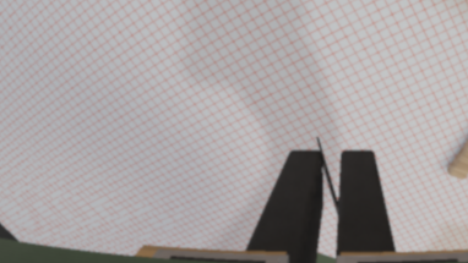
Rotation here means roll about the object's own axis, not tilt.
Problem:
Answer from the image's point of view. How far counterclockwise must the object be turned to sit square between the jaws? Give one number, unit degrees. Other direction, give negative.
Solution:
-16
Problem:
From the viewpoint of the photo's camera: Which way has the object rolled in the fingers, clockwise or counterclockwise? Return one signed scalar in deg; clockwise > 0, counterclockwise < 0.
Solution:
-16
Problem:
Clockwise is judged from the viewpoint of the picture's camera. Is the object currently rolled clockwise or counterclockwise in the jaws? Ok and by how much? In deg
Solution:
16° counterclockwise
